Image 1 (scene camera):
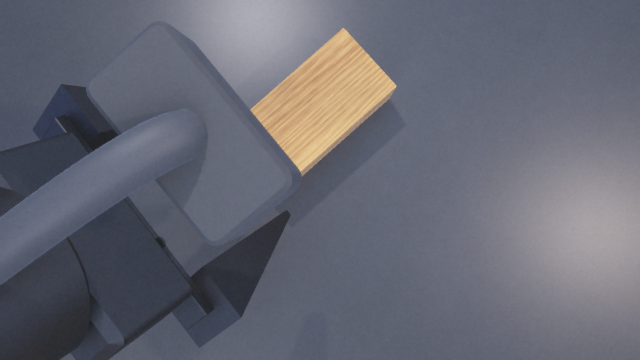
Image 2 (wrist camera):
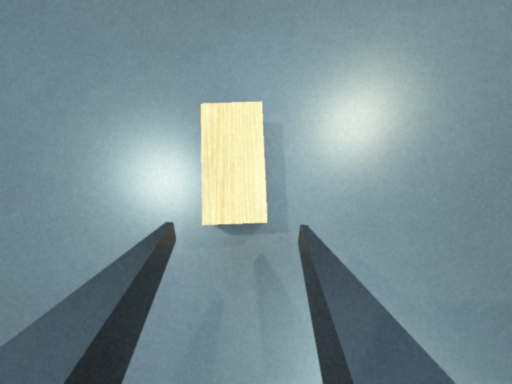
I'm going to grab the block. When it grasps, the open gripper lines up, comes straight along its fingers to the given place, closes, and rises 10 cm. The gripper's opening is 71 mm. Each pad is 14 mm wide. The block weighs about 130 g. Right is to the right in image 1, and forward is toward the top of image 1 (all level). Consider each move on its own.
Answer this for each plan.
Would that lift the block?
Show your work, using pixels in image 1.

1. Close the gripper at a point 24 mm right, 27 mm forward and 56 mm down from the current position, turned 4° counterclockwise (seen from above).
Open fingertips: [253, 90] and [326, 171]
Their height above the table: 43 mm
Way in: clear.
The fingers overlap it by 3 mm from their tips.
Width at the pads: 51 mm
Once gripped, the pads press on it head-on.
Weight: about 130 g
Center of mass: [311, 114]
The pads can hold that.
Answer: Yes.

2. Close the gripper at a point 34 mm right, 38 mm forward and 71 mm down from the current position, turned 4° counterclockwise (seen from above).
Open fingertips: [271, 78] and [341, 156]
Their height above the table: 28 mm
Way in: clear.
The fingers overlap it by 21 mm from their tips.
Width at the pads: 51 mm
Once gripped, the pads press on it head-on.
Weight: about 130 g
Center of mass: [311, 114]
The pads can hold that.
Answer: Yes.

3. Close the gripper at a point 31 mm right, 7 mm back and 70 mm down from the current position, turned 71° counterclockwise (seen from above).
Open fingertips: [250, 201] and [350, 166]
Their height above the table: 29 mm
Way in: clear.
The fingers overlap it by 10 mm from their tips.
They only catch its edge, so the first finger pushes it aside.
Answer: No.

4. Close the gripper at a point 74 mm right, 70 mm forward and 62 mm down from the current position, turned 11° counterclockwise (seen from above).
Open fingertips: [324, 34] and [406, 102]
Their height above the table: 37 mm
Way in: clear.
The fingers overlap it by 10 mm from their tips.
Width at the pads: 55 mm
Once gripped, the pads press on it about 5° from head-on.
Weight: about 130 g
Center of mass: [311, 114]
The pads can hold that.
Answer: Yes.

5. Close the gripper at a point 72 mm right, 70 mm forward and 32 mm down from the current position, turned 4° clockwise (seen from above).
Open fingertips: [333, 7] and [399, 102]
Their height above the table: 67 mm
Way in: clear.
Between the pads: nothing. They close 27 mm short of it.
Answer: No.

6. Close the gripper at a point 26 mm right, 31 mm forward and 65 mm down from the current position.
Open fingertips: [261, 84] and [326, 168]
Their height above the table: 34 mm
Way in: clear.
The fingers overlap it by 13 mm from their tips.
Width at the pads: 53 mm
Once gripped, the pads press on it head-on.
Weight: about 130 g
Center of mass: [311, 114]
The pads can hold that.
Answer: Yes.

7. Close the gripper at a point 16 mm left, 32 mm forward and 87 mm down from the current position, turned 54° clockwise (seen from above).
Open fingertips: [221, 178] and [249, 81]
Their height above the table: 12 mm
Way in: clear.
The fingers overlap it by 10 mm from their tips.
They meet a corner or a slope.
That's too steep for friction to hold.
Answer: No.

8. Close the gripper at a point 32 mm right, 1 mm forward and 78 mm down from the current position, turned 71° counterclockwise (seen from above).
Open fingertips: [253, 190] and [352, 156]
Their height above the table: 21 mm
Way in: clear.
The fingers overlap it by 20 mm from their tips.
They meet a corner or a slope.
That's too steep for friction to hold.
Answer: No.
